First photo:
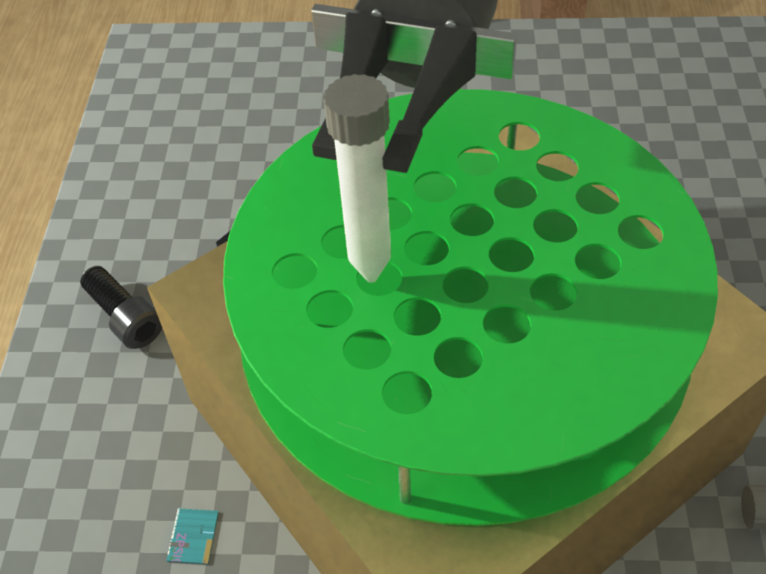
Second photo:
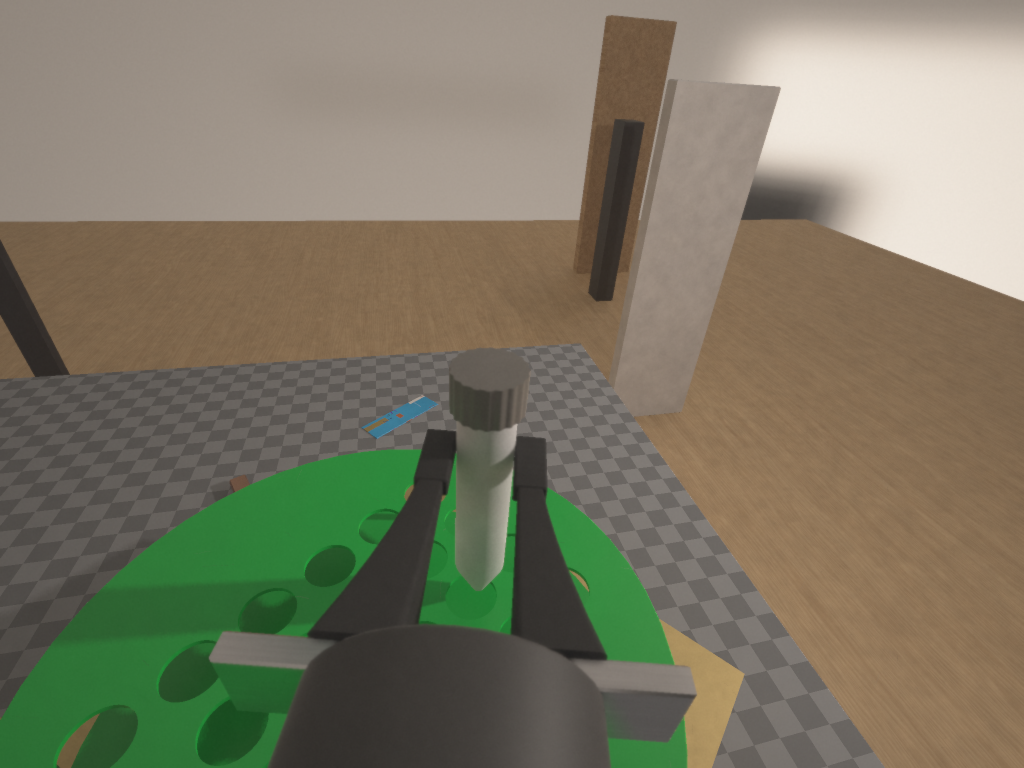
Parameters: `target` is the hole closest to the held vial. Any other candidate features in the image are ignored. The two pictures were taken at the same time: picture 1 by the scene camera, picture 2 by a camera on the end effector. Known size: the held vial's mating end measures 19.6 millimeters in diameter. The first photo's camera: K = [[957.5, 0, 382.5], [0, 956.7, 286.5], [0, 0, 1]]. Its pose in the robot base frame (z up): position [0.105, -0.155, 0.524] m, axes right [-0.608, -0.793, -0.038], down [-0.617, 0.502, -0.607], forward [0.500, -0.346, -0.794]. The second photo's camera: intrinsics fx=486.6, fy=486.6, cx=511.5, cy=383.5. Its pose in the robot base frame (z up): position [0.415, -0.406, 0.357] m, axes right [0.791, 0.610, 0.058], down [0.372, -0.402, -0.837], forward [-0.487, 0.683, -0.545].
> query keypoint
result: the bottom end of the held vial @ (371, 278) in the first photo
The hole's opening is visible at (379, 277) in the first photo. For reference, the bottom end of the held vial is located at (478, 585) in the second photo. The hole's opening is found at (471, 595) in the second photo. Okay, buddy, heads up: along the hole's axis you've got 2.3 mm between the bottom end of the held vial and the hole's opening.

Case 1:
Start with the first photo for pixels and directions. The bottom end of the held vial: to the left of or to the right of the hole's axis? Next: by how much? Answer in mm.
Left, 3.5 mm

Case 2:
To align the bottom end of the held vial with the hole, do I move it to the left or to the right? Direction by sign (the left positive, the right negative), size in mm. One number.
-3.5

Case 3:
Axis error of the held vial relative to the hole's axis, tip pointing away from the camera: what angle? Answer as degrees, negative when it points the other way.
-1.2

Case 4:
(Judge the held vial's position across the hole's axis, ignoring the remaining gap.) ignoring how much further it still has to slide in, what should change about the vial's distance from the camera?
make it farther
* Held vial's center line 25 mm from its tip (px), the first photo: (368, 243)
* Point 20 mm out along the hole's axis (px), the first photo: (377, 250)
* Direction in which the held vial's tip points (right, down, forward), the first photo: [0.05, 0.62, 0.78]
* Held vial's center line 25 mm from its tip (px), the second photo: (480, 548)
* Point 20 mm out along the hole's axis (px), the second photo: (471, 565)
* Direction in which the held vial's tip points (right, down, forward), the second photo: [-0.07, 0.83, 0.56]
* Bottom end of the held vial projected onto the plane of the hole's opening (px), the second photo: (478, 589)
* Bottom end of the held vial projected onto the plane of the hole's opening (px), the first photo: (371, 281)

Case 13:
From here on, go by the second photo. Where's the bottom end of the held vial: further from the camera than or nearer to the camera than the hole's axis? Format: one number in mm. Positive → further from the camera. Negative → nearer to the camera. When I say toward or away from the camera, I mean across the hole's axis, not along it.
2.9

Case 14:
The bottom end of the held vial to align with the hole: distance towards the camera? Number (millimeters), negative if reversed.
2.9
